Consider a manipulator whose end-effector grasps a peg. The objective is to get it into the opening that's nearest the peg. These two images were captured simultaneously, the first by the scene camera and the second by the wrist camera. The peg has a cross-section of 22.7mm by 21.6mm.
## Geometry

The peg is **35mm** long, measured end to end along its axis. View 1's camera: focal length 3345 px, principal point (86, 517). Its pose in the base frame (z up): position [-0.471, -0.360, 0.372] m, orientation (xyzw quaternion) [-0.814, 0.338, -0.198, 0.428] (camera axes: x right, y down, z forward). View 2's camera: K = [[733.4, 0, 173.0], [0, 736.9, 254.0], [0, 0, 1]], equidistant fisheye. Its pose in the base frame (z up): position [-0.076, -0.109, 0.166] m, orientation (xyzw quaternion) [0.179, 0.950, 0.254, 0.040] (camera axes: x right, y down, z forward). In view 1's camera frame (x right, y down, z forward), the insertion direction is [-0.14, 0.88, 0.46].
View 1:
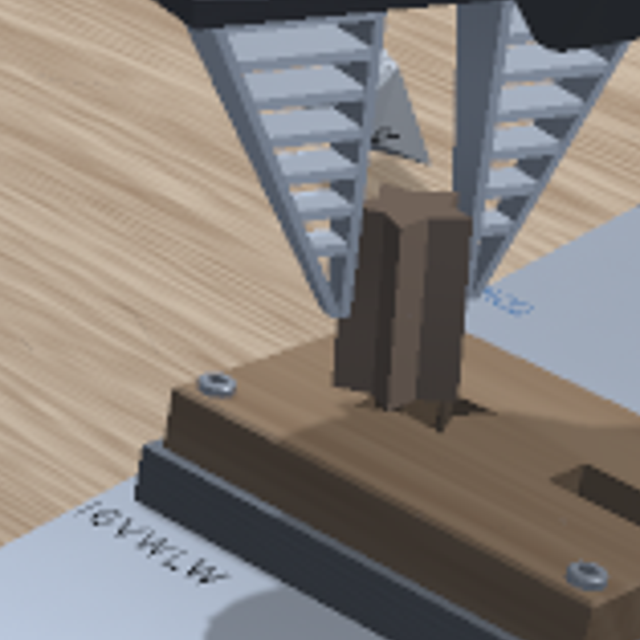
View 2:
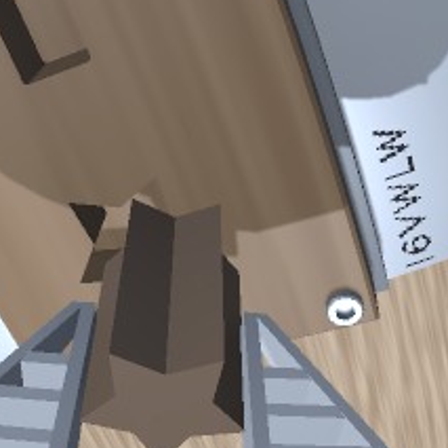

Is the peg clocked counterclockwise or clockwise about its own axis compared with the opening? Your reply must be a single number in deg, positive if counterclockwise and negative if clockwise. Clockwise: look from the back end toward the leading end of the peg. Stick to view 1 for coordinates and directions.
-25

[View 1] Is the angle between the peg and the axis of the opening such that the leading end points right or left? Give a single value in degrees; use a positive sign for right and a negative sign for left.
+7

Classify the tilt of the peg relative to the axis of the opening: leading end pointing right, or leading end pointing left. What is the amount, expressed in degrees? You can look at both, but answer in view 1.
right, 7°

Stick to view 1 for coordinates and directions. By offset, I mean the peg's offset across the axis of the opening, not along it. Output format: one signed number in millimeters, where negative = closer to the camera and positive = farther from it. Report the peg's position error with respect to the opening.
-6

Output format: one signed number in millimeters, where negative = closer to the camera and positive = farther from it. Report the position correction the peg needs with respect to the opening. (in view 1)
6
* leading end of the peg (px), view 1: (398, 386)
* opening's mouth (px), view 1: (419, 398)
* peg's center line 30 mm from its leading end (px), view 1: (409, 229)
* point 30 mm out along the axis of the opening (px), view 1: (450, 247)
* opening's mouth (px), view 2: (137, 245)
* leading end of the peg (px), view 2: (173, 249)
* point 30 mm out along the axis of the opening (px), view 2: (102, 358)
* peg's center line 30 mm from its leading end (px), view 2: (164, 383)
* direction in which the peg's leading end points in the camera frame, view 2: [0.04, -0.60, 0.80]
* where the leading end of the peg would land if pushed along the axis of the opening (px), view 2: (176, 236)
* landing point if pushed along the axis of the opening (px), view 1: (394, 407)

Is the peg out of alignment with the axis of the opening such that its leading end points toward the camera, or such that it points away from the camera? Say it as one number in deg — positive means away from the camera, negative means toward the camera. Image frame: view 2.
-3
